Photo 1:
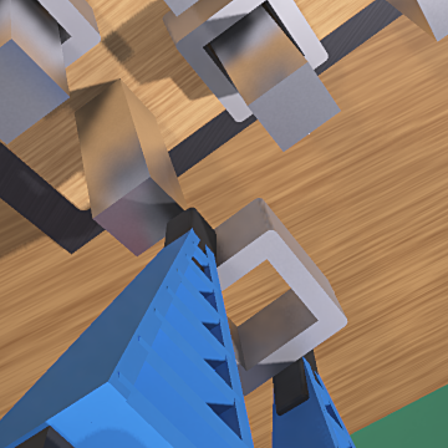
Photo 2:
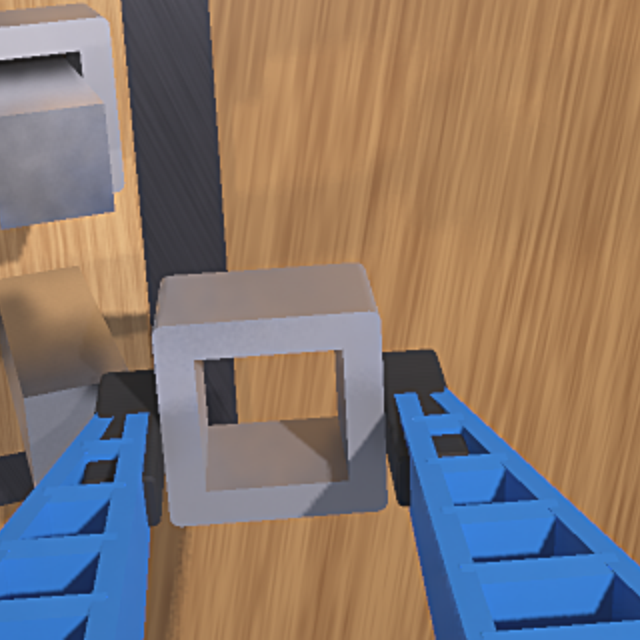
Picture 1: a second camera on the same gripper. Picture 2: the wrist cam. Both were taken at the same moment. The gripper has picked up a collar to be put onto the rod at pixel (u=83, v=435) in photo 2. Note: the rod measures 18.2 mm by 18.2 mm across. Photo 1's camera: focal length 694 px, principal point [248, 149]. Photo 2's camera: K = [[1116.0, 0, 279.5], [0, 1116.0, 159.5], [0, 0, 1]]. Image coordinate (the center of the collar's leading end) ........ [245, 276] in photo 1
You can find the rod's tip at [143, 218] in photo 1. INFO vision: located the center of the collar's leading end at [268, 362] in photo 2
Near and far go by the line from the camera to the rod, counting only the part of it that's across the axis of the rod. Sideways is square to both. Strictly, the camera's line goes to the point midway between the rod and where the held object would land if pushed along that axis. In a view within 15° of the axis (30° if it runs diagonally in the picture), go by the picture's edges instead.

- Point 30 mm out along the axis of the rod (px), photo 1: [165, 299]
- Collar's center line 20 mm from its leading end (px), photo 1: [256, 315]
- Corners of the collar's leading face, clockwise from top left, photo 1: [157, 270], [259, 194], [330, 282], [232, 352]
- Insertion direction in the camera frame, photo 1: [-0.29, -0.53, 0.80]
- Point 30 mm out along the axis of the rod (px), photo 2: [119, 534]
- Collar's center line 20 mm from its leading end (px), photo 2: [273, 420]
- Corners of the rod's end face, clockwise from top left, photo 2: [23, 398], [131, 376], [140, 469], [36, 493]
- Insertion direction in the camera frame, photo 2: [-0.33, -0.26, 0.91]
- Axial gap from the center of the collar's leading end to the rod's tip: 6.6 mm
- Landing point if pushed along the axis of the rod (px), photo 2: [256, 346]
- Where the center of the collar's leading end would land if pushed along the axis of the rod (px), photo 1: [239, 260]
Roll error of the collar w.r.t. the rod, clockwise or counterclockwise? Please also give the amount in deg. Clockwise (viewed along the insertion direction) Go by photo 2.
0°
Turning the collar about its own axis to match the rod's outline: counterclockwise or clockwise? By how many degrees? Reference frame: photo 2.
0°
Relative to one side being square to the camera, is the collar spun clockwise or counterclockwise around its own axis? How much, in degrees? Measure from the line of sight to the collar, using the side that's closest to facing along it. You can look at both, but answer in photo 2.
0°
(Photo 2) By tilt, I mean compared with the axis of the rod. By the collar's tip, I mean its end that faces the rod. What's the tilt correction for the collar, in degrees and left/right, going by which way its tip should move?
16° left
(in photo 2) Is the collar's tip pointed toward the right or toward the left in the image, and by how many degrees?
Toward the right, 16°
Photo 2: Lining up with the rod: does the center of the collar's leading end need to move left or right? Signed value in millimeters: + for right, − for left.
-33.1
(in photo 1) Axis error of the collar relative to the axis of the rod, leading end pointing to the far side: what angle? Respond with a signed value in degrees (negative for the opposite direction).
+16
